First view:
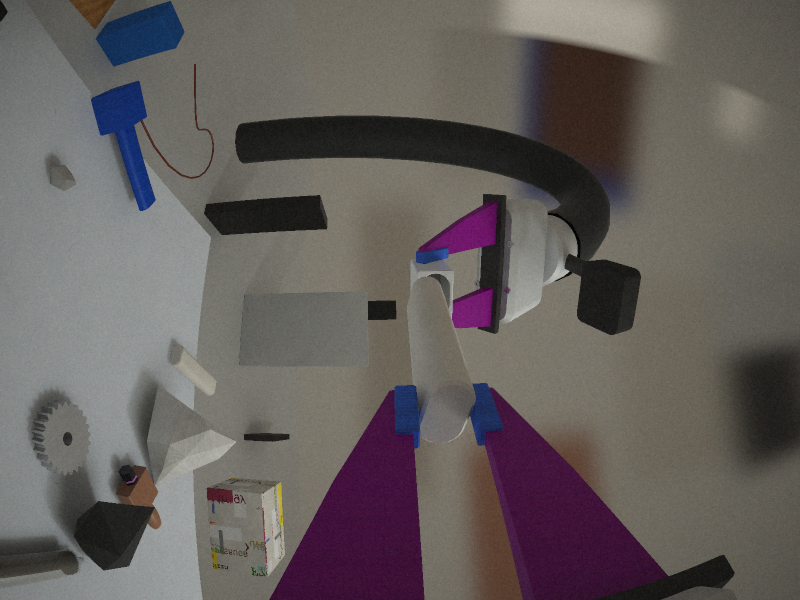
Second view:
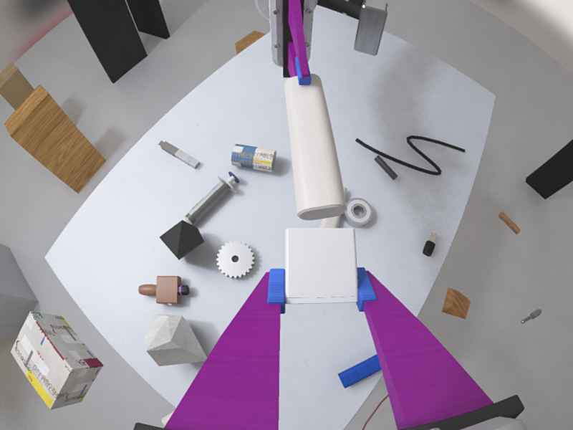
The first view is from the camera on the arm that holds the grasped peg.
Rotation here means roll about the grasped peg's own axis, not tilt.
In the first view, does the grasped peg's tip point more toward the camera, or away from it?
Away
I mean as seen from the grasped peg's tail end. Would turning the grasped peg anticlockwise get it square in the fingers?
Yes
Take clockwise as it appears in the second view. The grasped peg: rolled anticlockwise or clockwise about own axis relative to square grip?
Anticlockwise
